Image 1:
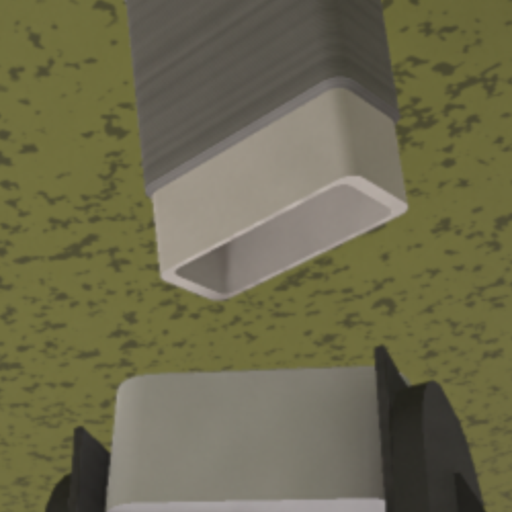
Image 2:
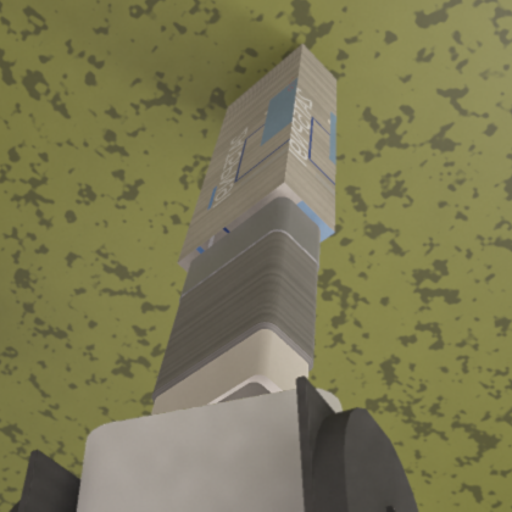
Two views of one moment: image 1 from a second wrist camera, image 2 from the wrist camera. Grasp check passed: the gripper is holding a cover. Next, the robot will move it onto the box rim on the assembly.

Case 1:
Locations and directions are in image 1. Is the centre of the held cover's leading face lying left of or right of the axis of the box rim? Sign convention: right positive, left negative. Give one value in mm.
-3.0

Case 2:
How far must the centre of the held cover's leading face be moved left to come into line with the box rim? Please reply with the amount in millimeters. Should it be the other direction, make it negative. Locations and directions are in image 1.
-3.0
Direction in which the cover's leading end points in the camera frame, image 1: [0.06, -0.93, 0.37]
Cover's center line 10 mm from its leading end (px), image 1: (262, 503)
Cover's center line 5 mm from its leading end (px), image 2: (220, 487)
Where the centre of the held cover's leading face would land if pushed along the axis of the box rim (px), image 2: (232, 370)

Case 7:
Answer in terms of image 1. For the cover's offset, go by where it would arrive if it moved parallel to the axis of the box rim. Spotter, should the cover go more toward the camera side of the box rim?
Yes

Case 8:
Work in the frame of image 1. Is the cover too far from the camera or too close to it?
Too far from the camera, by 10.2 mm.
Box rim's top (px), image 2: (220, 432)
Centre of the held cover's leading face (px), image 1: (267, 404)
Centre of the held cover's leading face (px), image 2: (219, 443)
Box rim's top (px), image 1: (280, 243)

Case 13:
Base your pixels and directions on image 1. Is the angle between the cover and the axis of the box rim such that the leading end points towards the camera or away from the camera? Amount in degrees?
Away, 7°
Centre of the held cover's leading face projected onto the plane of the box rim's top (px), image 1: (254, 298)

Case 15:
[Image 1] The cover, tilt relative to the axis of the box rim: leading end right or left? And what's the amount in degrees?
Right, 9°

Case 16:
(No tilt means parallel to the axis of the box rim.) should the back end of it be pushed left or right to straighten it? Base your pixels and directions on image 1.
right
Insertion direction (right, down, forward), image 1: [-0.11, -0.96, 0.26]

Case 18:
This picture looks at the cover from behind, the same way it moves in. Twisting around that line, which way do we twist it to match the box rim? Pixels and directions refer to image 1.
Counterclockwise.

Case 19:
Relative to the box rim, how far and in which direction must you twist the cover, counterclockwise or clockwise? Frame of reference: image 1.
Twist it 31° counterclockwise.
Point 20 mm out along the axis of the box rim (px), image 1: (308, 461)

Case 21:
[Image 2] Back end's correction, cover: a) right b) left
b

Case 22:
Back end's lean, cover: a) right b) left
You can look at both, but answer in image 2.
a
